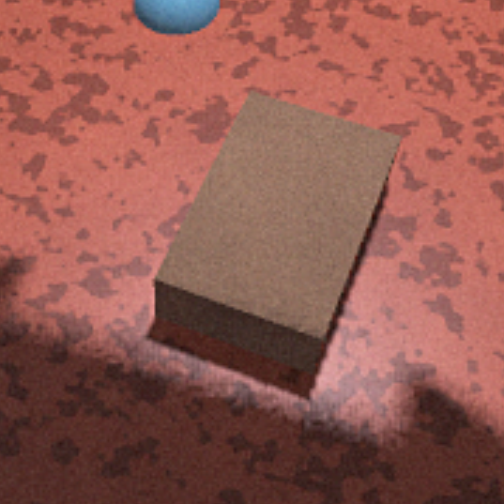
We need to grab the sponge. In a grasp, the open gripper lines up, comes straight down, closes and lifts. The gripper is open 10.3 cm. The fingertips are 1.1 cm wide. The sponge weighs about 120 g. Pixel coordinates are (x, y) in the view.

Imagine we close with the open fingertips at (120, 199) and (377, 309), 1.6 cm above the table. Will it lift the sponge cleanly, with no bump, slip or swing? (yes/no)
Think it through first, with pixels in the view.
Way in: clear.
The fingers overlap it by 1.1 cm from their tips.
Width at the pads: 6.0 cm
Once gripped, the pads press on it head-on.
Weight: about 120 g
Center of mass: (279, 225), 1.8 cm horizontally from the middle of where it's gripped
The pads can hold that.
Answer: yes
